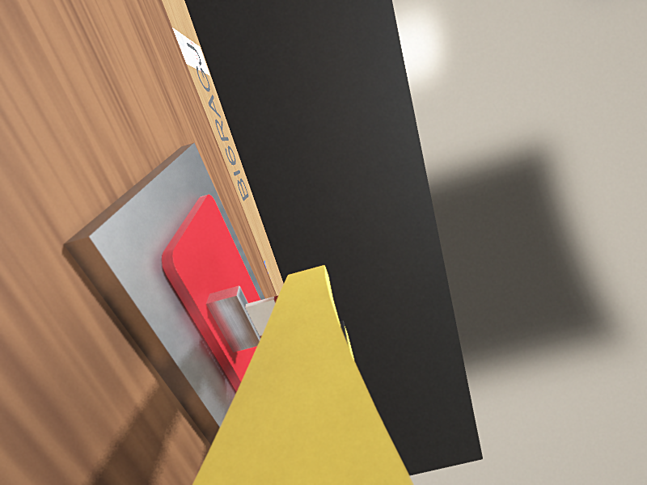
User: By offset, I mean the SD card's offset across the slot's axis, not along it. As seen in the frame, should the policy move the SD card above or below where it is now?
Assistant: Above
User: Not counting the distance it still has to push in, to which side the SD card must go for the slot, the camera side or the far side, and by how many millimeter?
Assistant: To the far side, 4.0 mm.
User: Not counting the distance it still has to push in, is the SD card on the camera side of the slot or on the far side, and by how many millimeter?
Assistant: On the camera side, 4.0 mm.
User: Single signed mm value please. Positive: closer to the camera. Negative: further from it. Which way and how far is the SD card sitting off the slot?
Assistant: 4.0
